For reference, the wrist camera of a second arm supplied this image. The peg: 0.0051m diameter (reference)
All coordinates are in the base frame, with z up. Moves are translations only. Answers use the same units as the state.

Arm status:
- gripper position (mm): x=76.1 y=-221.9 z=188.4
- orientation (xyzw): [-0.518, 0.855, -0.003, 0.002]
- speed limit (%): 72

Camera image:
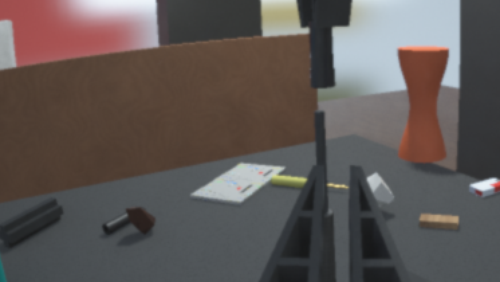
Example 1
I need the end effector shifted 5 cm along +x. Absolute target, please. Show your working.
Now at x=76.1 y=-221.9 z=188.4
Move by x=50.0 y=0.0 z=0.0
x: 76.1 + 50.0 = 126.1
y: -221.9 + 0.0 = -221.9
z: 188.4 + 0.0 = 188.4
Final answer: x=126.1 y=-221.9 z=188.4
